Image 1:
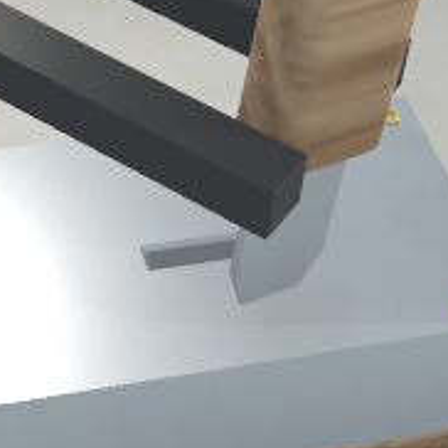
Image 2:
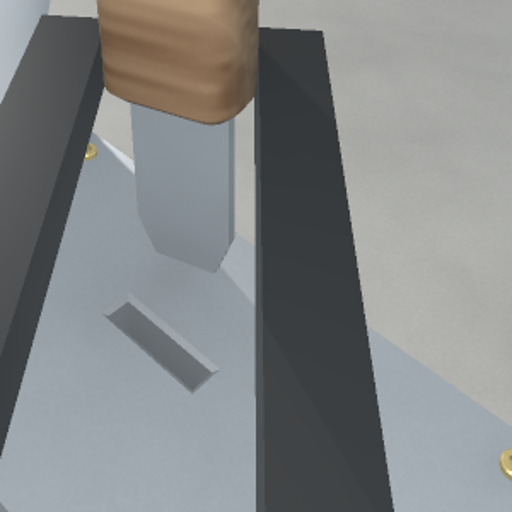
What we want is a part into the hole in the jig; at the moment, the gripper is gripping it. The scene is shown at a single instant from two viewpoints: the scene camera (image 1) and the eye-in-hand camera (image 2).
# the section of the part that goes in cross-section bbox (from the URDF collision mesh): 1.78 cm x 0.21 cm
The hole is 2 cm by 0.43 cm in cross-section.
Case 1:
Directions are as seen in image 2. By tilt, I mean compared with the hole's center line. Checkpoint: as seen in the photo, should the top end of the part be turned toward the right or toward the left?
right
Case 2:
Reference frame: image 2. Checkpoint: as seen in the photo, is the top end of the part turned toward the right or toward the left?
left
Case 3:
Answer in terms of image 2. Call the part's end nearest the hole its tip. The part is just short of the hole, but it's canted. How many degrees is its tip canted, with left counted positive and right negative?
-2°
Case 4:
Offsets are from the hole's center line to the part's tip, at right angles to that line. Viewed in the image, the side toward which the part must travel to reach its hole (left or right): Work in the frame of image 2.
Left
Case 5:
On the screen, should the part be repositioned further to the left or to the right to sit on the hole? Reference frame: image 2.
It should be repositioned further to the left.
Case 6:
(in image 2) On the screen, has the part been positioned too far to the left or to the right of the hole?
It has been positioned too far to the right.
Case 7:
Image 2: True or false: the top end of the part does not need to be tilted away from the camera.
True
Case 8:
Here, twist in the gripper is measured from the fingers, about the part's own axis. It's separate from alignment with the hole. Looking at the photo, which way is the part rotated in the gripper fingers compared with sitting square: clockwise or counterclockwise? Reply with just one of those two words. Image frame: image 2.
clockwise
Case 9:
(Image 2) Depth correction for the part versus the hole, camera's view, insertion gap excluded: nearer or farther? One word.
nearer
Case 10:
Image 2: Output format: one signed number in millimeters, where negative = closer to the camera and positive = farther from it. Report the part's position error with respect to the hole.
14.8
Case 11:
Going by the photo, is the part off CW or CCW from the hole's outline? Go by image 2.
It's off 16° CCW.
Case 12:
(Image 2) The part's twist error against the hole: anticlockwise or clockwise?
The twist error is anticlockwise.
